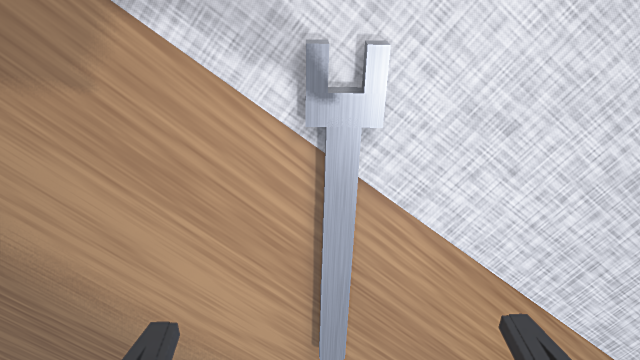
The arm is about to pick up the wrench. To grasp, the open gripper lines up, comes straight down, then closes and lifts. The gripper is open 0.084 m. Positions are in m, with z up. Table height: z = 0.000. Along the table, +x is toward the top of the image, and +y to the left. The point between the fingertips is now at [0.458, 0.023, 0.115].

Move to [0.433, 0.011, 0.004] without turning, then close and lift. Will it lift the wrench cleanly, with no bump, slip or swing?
Yes.
